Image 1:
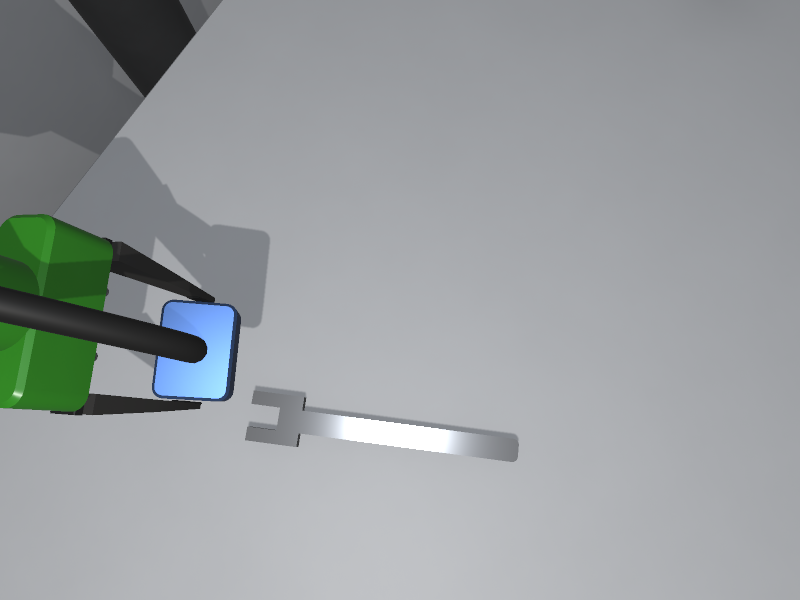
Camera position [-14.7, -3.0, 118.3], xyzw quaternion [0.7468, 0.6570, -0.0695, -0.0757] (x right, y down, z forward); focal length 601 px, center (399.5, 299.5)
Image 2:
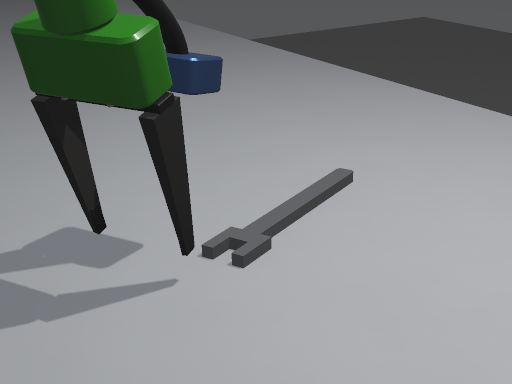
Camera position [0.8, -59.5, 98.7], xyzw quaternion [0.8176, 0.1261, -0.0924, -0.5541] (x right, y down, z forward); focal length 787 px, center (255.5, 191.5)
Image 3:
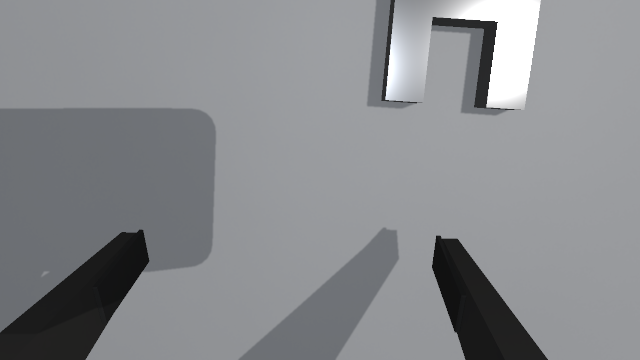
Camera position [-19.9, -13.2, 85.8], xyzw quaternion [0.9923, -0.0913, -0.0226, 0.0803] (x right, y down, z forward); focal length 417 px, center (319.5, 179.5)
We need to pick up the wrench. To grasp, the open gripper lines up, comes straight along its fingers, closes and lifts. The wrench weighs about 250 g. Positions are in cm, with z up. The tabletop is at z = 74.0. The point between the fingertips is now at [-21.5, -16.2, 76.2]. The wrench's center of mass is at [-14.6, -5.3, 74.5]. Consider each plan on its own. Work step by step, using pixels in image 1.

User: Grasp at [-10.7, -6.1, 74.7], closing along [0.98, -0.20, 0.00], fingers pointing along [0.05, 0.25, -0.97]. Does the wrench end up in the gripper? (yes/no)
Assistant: Open fingertips: [360, 542] and [369, 439]
Their height above the table: 0.7 cm
Way in: a finger hits the wrench at [362, 437].
Answer: no

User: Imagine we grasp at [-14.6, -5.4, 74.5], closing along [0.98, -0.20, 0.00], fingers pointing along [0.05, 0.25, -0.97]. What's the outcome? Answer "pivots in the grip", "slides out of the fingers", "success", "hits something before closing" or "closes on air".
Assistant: Open fingertips: [364, 482] and [372, 383]
Their height above the table: 0.5 cm
Way in: clear.
The fingers overlap it by 0.6 cm from their tips.
Width at the pads: 1.5 cm
Once gripped, the pads press on it head-on.
Weight: about 250 g
Center of mass: [370, 431]
The pads can hold that.
Answer: success

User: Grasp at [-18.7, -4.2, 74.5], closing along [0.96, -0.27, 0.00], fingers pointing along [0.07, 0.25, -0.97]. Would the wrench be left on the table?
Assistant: Open fingertips: [371, 420] and [385, 326]
Their height above the table: 0.5 cm
Way in: a finger hits the wrench at [362, 420].
Answer: Yes.

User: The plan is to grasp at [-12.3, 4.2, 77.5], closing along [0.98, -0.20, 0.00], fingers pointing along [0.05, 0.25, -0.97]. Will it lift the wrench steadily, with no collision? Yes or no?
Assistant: Open fingertips: [512, 503] and [516, 396]
Their height above the table: 3.5 cm
Way in: clear.
Between the pads: nothing. They close 2.5 cm short of it.
Answer: No

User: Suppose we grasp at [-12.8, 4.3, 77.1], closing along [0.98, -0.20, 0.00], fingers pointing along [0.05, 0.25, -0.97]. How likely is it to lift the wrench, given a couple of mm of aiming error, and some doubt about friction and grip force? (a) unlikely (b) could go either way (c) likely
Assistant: Open fingertips: [512, 494] and [516, 388]
Their height above the table: 3.1 cm
Way in: clear.
Between the pads: nothing. They close 2.2 cm short of it.
Answer: a
